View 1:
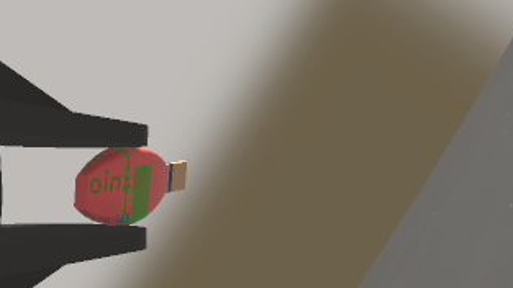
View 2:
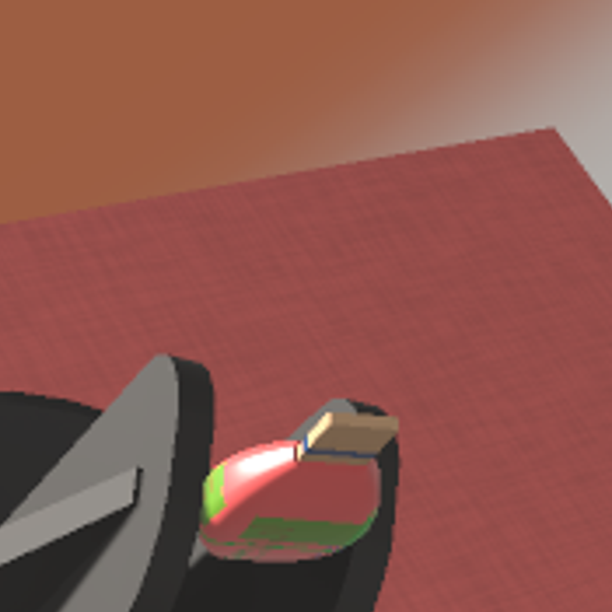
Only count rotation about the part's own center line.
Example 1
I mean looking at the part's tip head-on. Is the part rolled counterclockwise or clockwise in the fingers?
Counterclockwise
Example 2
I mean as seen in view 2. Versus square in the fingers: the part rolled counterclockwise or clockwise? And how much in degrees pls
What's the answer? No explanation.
7 degrees counterclockwise
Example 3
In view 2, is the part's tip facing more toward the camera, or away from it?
Toward
